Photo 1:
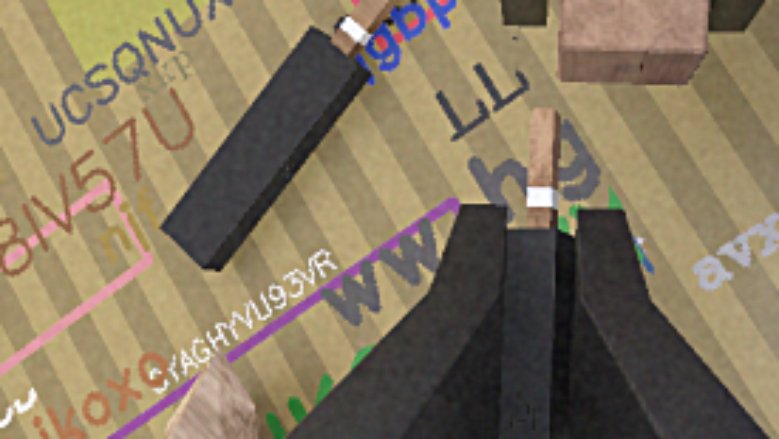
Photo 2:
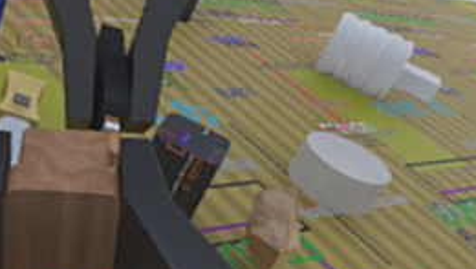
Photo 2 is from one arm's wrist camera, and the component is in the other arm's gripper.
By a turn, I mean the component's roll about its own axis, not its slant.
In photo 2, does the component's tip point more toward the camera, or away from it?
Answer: Toward
